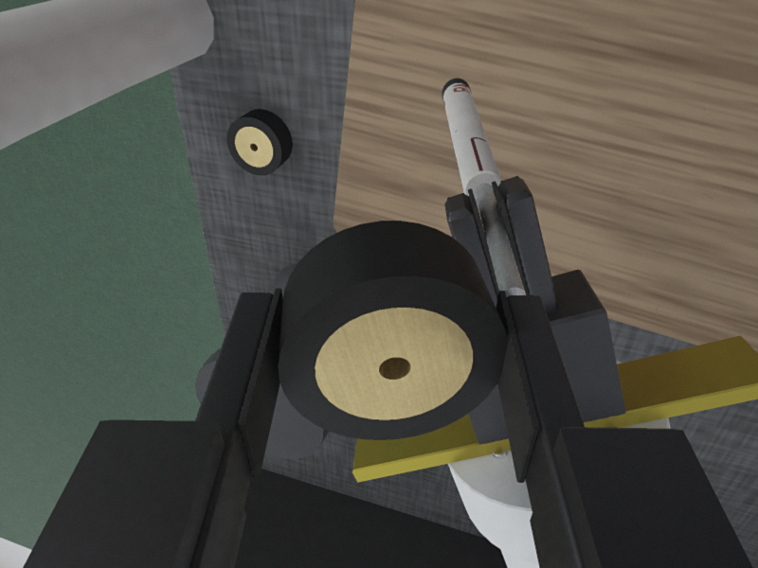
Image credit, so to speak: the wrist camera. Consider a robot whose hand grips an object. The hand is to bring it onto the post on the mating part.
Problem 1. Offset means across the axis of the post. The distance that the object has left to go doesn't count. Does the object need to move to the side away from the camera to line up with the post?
Yes

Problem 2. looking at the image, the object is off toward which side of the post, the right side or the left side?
the left side

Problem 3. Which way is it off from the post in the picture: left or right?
Left

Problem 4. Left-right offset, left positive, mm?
28 mm

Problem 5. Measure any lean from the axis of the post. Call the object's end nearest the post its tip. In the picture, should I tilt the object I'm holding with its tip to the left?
No
